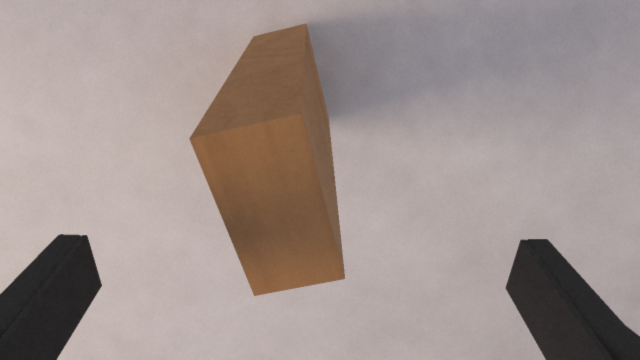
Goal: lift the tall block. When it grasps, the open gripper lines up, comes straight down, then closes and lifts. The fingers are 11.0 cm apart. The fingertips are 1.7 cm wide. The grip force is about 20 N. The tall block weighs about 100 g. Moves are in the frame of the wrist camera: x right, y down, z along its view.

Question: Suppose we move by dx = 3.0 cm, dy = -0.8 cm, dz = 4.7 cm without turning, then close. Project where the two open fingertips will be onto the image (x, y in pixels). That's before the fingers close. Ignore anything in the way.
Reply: [241, 215] and [534, 218]

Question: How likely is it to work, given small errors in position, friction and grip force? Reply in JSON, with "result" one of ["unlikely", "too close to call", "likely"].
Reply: {"result": "unlikely"}

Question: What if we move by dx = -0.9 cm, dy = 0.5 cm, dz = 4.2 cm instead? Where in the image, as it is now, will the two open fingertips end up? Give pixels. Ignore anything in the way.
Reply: [132, 252] and [437, 254]

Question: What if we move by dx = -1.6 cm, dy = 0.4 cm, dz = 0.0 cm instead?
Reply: [32, 276] and [450, 279]

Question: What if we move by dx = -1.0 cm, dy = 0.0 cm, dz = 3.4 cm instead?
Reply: [118, 240] and [438, 243]

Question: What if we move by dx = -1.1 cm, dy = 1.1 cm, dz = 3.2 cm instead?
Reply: [112, 274] and [437, 276]

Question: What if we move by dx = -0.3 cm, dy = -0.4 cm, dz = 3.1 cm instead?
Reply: [135, 230] and [461, 233]
